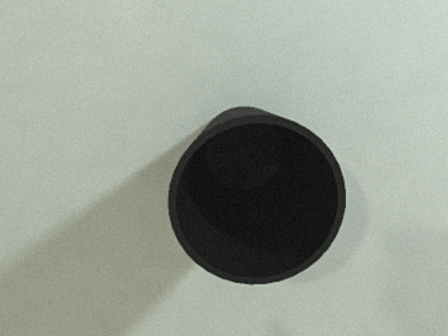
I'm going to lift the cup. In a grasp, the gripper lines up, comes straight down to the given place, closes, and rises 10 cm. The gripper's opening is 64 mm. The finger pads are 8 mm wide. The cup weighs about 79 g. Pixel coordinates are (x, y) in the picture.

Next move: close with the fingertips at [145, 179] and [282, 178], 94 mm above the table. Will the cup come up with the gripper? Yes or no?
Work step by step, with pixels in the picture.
Way in: clear.
The fingers overlap it by 17 mm from their tips.
Width at the pads: 8 mm
Once gripped, the pads press on it about 5° from head-on.
Weight: about 79 g
Center of mass: [248, 171], 37 mm horizontally from the middle of where it's gripped
The pads can hold that.
Answer: Yes
